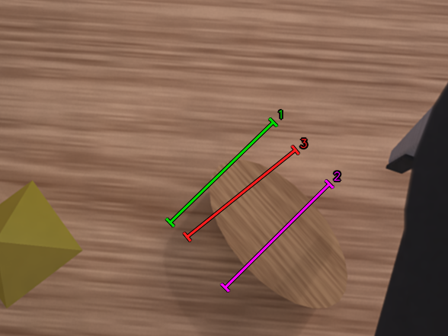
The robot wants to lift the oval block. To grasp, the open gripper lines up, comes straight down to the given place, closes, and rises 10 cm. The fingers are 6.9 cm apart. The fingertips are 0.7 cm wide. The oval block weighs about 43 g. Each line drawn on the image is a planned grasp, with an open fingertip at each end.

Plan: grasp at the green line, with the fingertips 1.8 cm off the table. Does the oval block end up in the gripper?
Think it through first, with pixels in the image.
Open fingertips: (170, 222) and (273, 122)
Way in: clear.
The fingers overlap it by 1.1 cm from their tips.
They meet a corner or a slope.
That's too steep for friction to hold.
Answer: No
